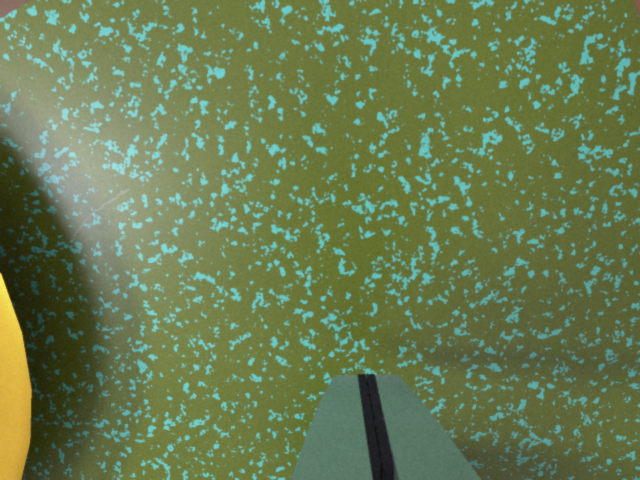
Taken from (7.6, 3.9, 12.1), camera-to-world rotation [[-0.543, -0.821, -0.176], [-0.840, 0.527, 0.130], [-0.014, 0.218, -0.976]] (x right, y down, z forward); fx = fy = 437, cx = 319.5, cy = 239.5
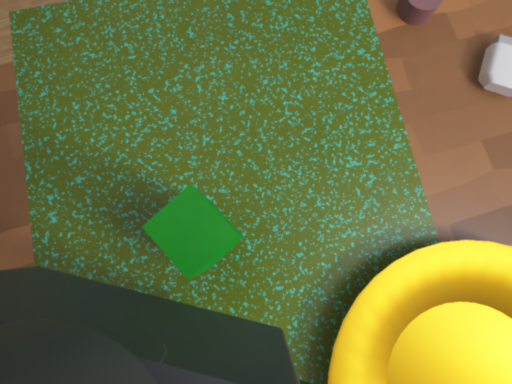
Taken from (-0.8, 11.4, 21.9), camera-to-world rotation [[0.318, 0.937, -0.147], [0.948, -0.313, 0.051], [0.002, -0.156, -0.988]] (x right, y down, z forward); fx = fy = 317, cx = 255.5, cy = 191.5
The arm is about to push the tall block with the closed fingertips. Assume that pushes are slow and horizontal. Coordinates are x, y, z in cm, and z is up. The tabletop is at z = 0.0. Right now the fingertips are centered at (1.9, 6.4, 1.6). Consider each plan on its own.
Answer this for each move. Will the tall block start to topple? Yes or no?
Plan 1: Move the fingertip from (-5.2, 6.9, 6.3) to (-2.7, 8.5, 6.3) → Yes
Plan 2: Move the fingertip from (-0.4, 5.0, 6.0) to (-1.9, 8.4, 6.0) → Yes
